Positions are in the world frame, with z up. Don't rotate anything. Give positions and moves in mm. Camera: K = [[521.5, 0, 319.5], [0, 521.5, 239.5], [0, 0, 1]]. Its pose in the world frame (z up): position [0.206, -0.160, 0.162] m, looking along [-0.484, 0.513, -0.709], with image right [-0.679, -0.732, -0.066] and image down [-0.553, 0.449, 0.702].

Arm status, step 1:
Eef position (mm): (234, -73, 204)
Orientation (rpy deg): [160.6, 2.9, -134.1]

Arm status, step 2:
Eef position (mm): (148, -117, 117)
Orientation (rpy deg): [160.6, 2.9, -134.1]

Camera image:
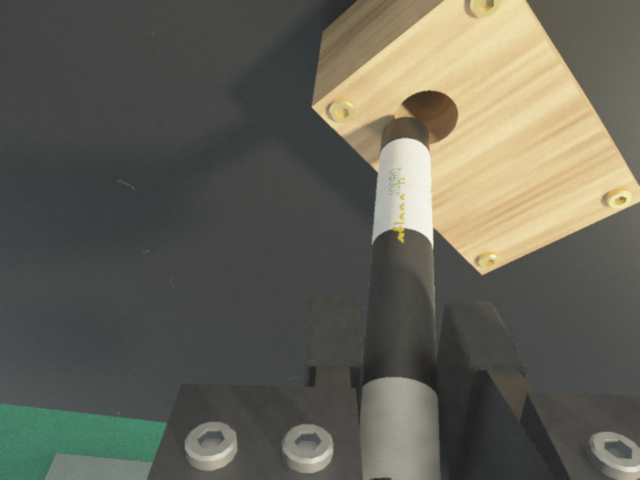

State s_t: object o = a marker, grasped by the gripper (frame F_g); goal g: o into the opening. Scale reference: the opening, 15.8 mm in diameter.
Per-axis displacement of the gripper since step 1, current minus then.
(-86, -44, -87)
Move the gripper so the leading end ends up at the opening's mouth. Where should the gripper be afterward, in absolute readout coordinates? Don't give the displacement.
(147, -123, 114)
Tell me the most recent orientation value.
[160.6, 2.9, -134.1]
